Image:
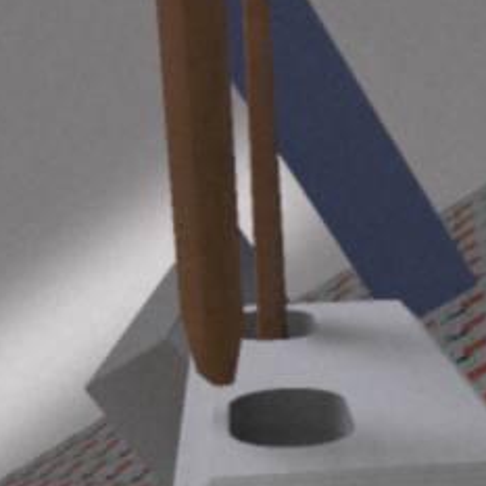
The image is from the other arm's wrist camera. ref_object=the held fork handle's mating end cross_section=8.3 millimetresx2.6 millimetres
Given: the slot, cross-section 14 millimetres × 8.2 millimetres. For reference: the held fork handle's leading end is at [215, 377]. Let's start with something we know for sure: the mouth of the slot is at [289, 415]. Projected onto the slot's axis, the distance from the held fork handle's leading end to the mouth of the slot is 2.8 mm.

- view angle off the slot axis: 73 degrees
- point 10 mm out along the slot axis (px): [282, 265]
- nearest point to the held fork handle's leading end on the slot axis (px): [287, 374]
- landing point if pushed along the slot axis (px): [217, 417]
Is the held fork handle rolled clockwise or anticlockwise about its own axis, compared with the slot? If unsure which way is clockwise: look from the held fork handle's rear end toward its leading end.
anticlockwise
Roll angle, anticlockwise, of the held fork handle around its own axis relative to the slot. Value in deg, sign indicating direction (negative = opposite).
17
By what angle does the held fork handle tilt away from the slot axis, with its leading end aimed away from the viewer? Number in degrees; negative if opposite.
0
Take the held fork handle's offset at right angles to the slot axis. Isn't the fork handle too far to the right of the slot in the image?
No
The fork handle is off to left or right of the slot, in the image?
Left
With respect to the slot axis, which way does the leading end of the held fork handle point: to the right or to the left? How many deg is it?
0 degrees
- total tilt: 0 degrees
